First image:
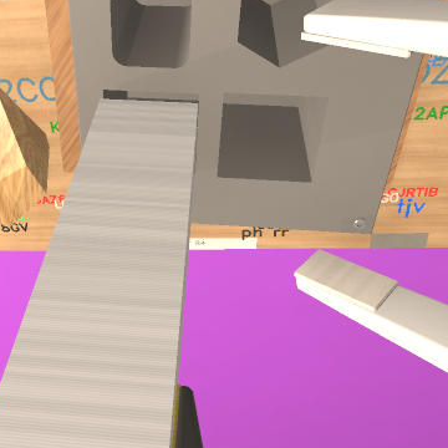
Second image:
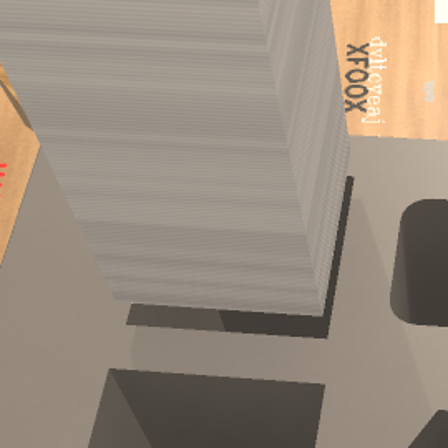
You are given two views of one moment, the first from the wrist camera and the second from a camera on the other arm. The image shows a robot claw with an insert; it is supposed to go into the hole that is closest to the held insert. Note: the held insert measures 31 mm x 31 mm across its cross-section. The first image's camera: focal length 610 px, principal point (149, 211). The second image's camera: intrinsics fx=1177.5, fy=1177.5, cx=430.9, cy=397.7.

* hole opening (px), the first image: (150, 133)
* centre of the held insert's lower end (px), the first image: (149, 143)
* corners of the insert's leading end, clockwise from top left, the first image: (100, 98), (198, 103), (194, 184), (104, 178)
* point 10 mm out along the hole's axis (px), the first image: (147, 149)
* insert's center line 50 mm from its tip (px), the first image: (129, 242)
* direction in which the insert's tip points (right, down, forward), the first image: [0.10, -0.62, 0.78]
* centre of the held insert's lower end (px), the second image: (237, 224)
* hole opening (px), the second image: (243, 248)
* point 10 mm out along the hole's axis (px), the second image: (232, 209)
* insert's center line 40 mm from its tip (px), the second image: (180, 28)
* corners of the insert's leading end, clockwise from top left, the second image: (159, 140), (350, 152), (322, 316), (116, 302)
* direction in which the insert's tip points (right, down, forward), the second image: [0.03, 0.48, 0.88]
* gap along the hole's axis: 6 mm
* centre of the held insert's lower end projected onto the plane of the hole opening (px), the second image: (244, 248)
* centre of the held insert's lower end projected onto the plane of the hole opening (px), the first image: (150, 133)
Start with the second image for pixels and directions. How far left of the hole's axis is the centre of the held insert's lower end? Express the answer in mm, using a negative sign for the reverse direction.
0
